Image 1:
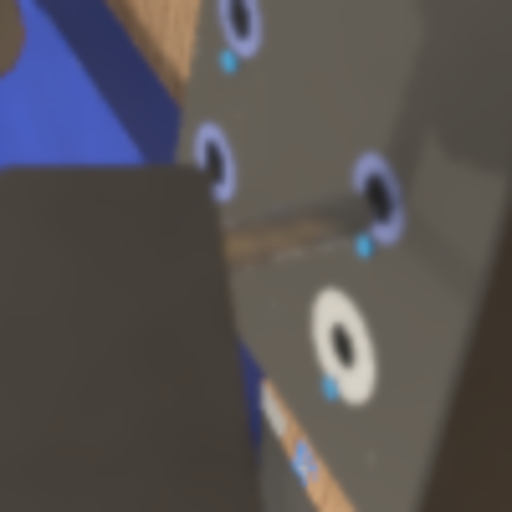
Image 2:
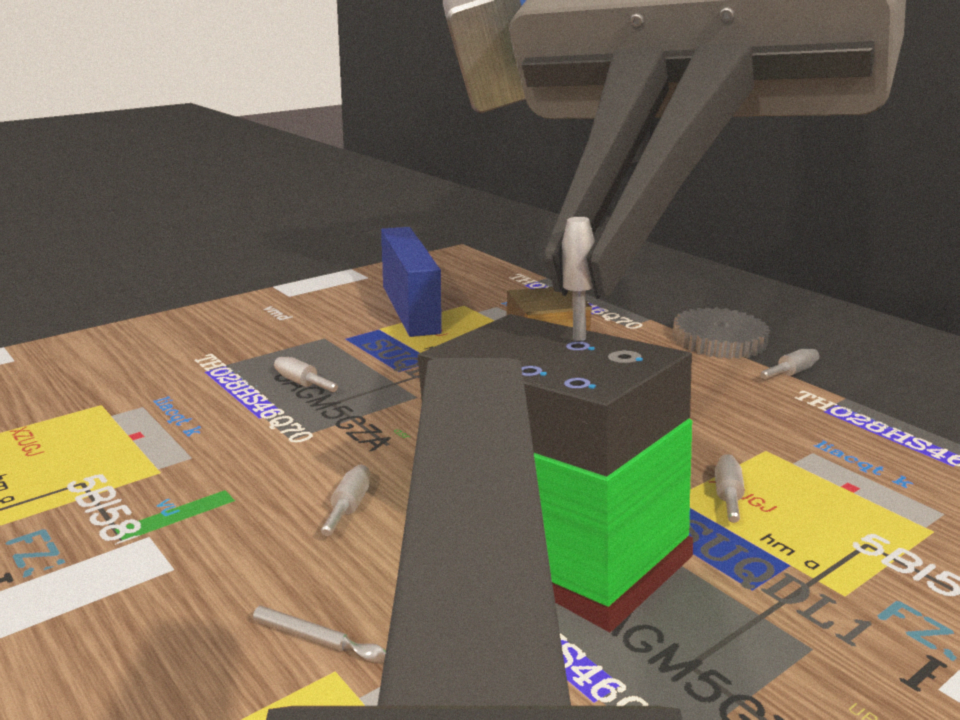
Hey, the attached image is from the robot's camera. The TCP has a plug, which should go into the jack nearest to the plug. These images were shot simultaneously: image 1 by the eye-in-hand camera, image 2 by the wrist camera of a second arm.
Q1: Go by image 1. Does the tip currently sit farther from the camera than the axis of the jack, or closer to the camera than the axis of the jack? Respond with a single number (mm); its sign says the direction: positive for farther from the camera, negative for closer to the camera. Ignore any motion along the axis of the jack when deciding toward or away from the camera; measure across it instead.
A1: -0.8
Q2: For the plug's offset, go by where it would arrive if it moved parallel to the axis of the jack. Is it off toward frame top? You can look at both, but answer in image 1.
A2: No
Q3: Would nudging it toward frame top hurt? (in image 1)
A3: No
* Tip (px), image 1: (367, 210)
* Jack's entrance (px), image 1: (378, 198)
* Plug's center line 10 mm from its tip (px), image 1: (254, 239)
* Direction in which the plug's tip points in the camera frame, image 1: [0.92, -0.22, 0.32]
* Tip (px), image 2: (579, 340)
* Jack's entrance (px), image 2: (578, 346)
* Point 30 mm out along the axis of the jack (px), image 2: (576, 253)
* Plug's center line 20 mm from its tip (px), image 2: (578, 279)
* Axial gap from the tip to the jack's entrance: 1.6 mm
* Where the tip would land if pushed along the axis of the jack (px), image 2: (579, 345)
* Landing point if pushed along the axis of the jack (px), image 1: (385, 206)
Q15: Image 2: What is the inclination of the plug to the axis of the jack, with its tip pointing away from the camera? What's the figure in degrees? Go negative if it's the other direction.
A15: +2
